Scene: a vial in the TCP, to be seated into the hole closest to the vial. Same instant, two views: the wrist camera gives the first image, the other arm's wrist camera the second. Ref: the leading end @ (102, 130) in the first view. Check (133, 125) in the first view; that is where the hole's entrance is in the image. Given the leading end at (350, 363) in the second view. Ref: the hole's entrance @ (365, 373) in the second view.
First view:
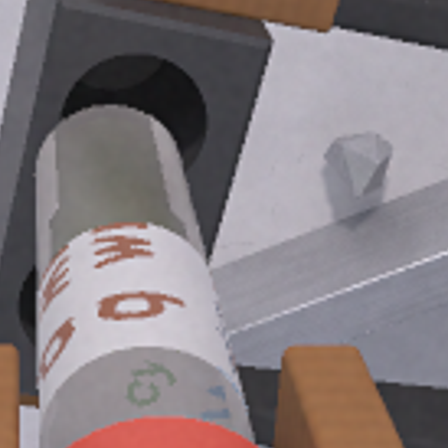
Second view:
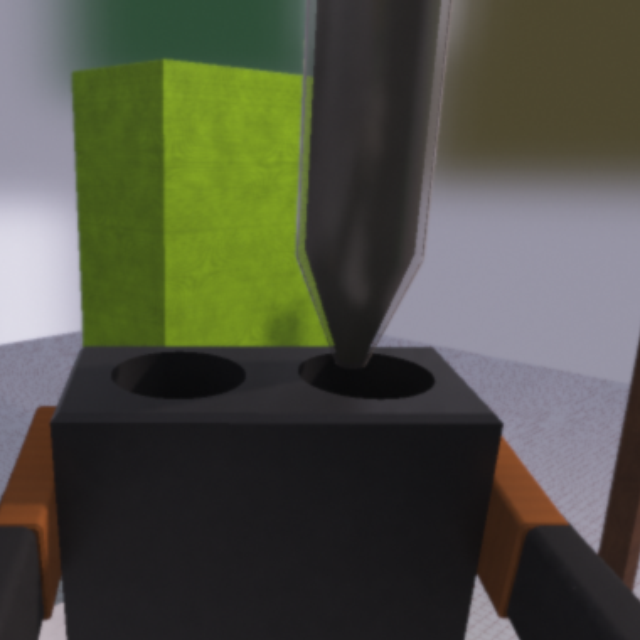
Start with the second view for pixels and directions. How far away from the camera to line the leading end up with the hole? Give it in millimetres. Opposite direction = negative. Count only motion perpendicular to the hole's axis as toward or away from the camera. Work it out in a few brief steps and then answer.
The second view: leading end at (350, 363), hole at (365, 373)
The first view: leading end at (102, 130), hole at (133, 125)
Let g be the gap along the axis, d the offset away from the second view's camera, and s the offset to the right in the second view
s ≈ -2.5 mm
In the second view it looks 1.5 mm out along the axis: 0.94 g + 0.34 d = 1.5
In the first view it looks -4.6 mm across the axis (right is positive): -0.78 d + 0.63 s = -4.6
Solving: g = 0.2 mm, d = 3.9 mm
Final answer: -3.9
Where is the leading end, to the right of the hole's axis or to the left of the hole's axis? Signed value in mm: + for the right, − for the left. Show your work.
Leading end at (350, 363), hole at (365, 373)
Gap along the axis ≈ 0.2 mm
Pushed straight in, it lands at (350, 364)
Its miss has a component of 15.7 px to the left
Scale that way ≈ 6.29 px/mm
Offset = 15.7 / 6.29 = 2.5 mm
Final answer: -2.5
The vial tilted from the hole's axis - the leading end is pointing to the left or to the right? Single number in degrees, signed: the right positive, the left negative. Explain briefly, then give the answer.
Leading end at (350, 363)
50 mm back along its center line: (376, 24)
If it were straight, that would be at (381, 24)
The difference has a component of 4.8 px to the left
At about 7.35 px/mm, that's 4.8 / 7.35 = 0.7 mm
Its rear end leans asin(0.7 / 50) = 1° that way, so its leading end points to the right
Final answer: +1
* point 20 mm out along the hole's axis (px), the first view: (144, 174)
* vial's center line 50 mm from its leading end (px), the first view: (122, 278)
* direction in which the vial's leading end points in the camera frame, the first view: [0.00, -0.47, 0.88]
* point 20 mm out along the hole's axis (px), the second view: (377, 248)
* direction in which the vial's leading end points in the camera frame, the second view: [0.00, 0.92, 0.39]
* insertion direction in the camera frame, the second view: [-0.01, 0.92, 0.39]
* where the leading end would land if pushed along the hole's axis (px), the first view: (102, 129)
